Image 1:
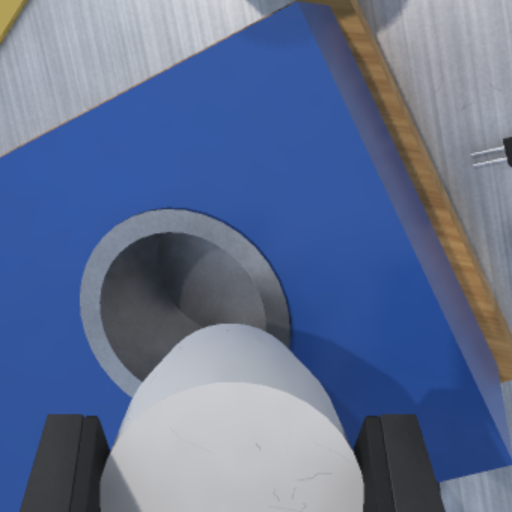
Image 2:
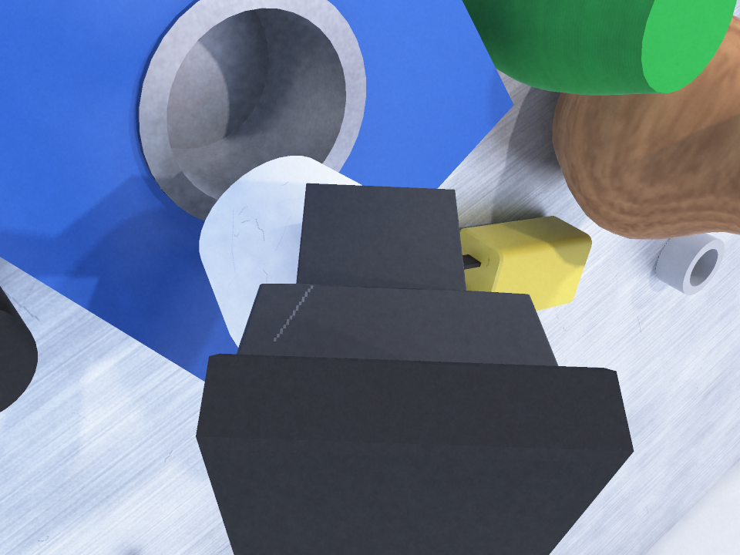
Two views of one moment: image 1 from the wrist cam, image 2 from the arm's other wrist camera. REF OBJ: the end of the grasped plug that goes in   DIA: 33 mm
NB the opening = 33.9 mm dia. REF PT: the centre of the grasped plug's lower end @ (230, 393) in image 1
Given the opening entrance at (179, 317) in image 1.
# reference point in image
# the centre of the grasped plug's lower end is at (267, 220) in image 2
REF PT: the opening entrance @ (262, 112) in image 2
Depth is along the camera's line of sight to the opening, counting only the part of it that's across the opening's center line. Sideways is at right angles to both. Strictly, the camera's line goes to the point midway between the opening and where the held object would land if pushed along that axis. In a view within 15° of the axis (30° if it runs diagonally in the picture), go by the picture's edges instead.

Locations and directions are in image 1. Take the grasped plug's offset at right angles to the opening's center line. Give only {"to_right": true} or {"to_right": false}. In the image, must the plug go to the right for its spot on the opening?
{"to_right": false}
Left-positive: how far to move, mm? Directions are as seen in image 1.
15.3 mm
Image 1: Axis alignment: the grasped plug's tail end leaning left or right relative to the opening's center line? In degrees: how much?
Right, 13°
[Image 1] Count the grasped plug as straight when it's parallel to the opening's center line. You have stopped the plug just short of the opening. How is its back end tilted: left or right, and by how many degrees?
Right, 13°
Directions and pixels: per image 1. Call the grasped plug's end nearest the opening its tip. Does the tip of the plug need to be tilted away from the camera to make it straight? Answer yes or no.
no
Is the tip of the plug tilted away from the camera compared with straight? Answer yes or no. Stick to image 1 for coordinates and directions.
yes
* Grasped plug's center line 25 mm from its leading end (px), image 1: (231, 485)
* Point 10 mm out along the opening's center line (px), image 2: (291, 131)
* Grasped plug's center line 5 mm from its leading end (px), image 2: (284, 238)
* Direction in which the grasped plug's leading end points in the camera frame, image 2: [-0.61, -0.65, 0.45]
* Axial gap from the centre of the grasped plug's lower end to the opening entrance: 10.4 mm
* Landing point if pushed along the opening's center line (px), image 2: (239, 196)
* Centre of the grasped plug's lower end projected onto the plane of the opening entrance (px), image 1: (246, 365)
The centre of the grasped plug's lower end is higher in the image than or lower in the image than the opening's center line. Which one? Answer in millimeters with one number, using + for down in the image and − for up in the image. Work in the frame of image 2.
13.9
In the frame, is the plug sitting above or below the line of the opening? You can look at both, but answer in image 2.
Below
